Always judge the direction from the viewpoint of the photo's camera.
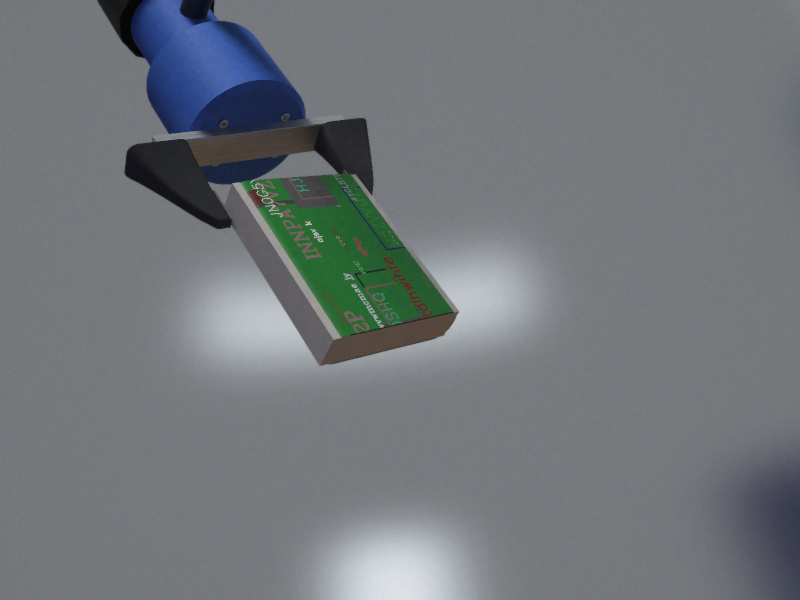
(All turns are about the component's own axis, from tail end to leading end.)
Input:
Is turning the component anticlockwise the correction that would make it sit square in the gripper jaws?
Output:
yes
